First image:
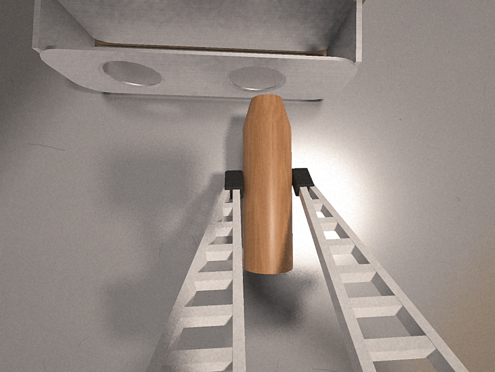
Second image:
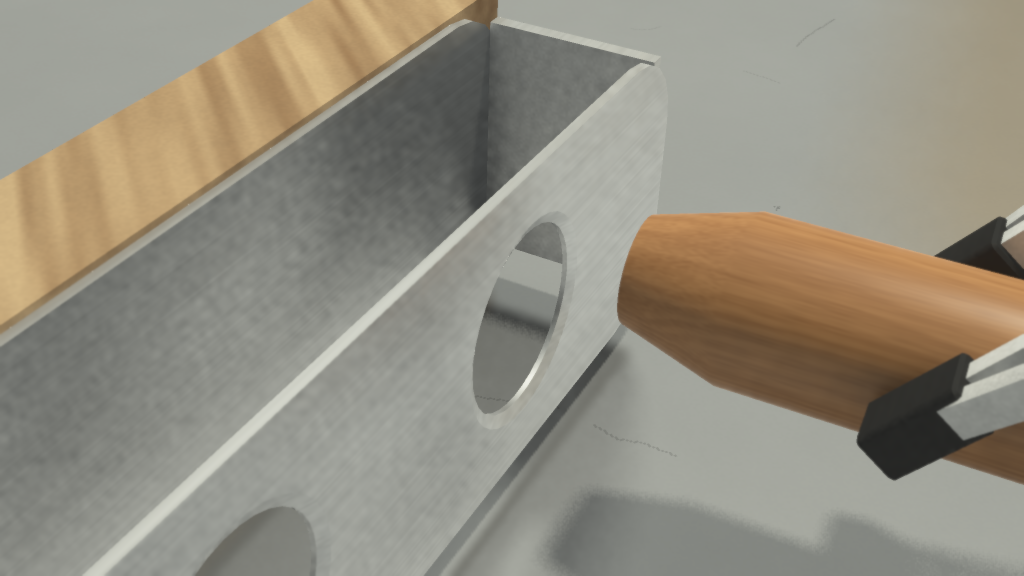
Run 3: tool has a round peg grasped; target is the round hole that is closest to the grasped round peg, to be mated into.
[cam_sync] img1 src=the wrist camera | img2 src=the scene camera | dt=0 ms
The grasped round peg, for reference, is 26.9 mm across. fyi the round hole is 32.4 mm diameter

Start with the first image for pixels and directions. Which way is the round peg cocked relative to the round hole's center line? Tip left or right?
left
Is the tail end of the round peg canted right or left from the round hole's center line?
right
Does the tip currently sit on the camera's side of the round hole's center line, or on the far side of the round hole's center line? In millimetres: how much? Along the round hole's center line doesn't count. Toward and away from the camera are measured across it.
11.8 mm to the camera's side
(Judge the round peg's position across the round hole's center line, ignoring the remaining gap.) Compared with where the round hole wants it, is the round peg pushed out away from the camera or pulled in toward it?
Pulled in
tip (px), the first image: x=266, y=100
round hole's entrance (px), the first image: x=255, y=80
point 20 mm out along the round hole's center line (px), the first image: x=255, y=113
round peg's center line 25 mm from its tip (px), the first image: x=266, y=145
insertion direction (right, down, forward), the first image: [0.02, -1.00, 0.04]
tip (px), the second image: x=639, y=269
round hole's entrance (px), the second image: x=527, y=321
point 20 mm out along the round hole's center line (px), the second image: x=642, y=360
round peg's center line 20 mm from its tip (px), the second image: x=765, y=306
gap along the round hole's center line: 15.9 mm
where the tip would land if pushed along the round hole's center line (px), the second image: x=546, y=240
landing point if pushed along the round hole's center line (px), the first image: x=267, y=71
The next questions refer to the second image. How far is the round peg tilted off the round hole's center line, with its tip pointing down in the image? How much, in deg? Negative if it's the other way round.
1
